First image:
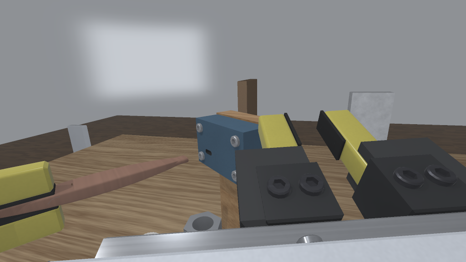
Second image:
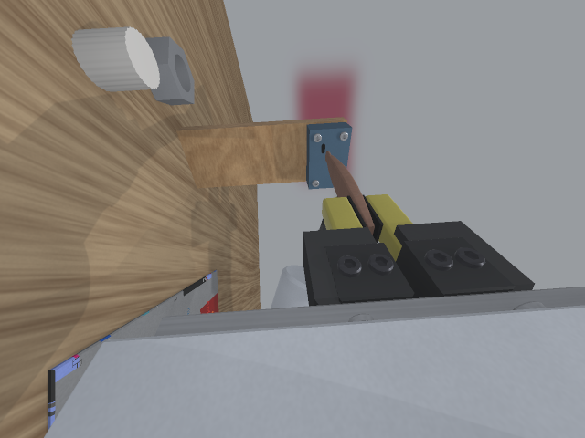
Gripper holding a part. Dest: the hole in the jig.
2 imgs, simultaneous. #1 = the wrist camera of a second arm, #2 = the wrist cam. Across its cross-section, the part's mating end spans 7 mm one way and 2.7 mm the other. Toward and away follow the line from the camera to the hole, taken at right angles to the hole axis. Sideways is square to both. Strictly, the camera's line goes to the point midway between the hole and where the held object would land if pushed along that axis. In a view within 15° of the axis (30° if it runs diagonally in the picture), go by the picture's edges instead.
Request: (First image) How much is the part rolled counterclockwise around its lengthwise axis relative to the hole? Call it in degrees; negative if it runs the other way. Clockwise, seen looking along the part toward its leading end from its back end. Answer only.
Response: 0
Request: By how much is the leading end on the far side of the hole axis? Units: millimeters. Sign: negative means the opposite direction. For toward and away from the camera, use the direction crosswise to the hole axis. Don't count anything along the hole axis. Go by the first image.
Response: 0
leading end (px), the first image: (185, 158)
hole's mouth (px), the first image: (208, 152)
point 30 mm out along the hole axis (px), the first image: (159, 165)
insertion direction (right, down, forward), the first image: [0.79, -0.18, 0.58]
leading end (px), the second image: (327, 156)
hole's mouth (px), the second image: (323, 148)
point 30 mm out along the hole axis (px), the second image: (332, 165)
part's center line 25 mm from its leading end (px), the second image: (336, 171)
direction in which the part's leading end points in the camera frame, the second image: [-0.05, -0.60, 0.80]
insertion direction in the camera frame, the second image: [-0.05, -0.59, 0.80]
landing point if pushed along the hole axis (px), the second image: (323, 148)
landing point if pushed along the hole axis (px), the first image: (208, 152)
